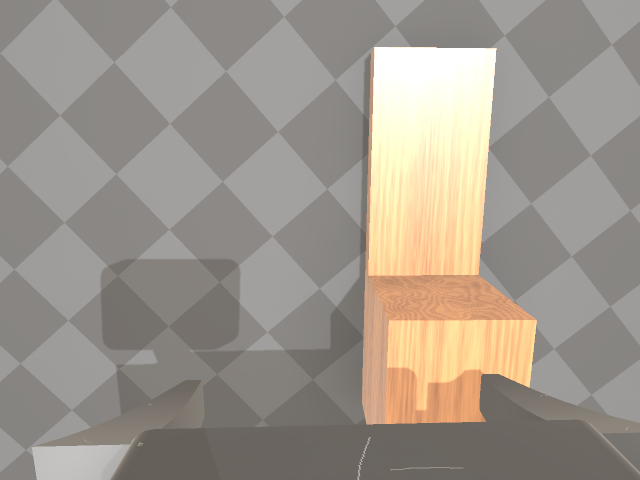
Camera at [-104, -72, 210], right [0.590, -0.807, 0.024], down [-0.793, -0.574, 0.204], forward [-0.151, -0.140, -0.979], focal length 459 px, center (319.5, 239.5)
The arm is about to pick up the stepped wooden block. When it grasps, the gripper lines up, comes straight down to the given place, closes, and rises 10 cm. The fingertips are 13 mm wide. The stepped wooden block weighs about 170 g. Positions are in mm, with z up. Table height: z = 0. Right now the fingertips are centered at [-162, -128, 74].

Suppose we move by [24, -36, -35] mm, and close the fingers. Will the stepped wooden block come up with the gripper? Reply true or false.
true
